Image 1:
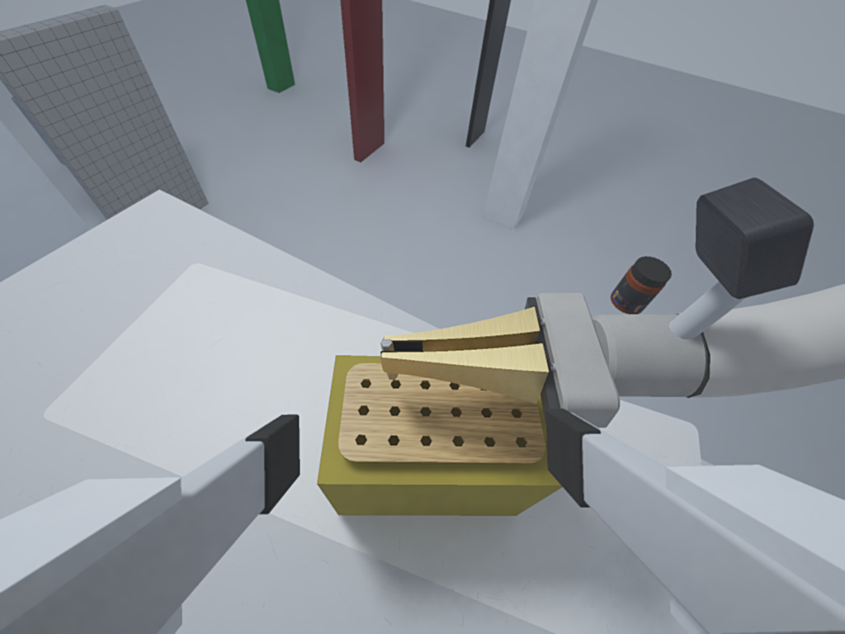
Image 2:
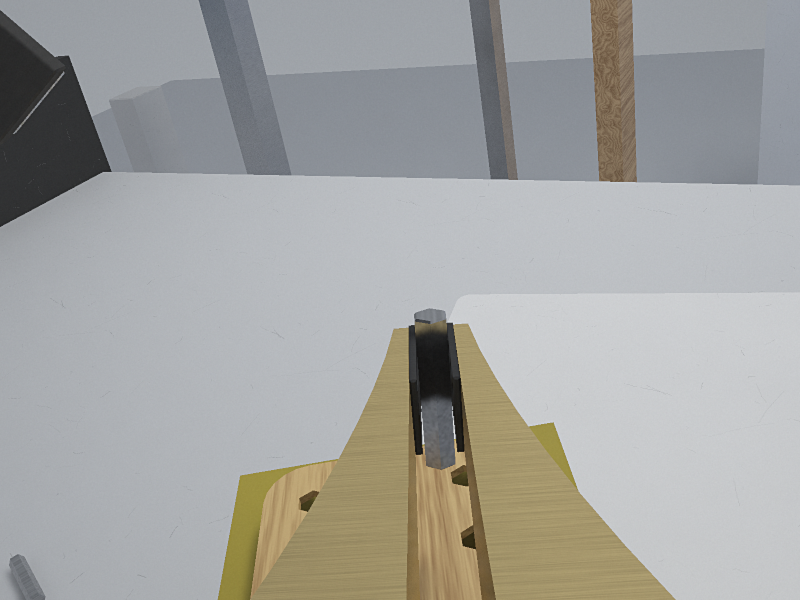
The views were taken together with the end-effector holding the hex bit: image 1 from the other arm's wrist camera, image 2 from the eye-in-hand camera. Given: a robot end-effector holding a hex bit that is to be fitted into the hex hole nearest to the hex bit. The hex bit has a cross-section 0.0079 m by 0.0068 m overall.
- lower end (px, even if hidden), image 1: [392, 375]
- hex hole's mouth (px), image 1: [395, 384]
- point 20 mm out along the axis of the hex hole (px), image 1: [396, 371]
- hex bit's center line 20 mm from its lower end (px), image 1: [389, 359]
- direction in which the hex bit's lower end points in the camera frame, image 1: [0.04, 0.66, 0.75]
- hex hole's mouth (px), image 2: [476, 536]
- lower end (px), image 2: [440, 461]
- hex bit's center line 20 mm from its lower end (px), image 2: [435, 386]
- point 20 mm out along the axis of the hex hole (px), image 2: [466, 475]
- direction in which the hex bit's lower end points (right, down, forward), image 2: [0.08, 0.92, 0.39]
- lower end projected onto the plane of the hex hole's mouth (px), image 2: [454, 533]
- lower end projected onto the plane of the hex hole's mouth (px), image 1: [392, 390]
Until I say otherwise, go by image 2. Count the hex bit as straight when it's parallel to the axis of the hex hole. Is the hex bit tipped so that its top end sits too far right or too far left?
right
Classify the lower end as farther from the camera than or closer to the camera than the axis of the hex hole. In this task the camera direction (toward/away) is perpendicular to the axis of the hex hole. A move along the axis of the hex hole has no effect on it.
farther
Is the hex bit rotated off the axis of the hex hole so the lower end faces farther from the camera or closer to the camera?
closer
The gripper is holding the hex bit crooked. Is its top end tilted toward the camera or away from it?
away
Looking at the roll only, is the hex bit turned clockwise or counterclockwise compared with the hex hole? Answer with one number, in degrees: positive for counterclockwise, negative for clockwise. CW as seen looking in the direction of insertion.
-3
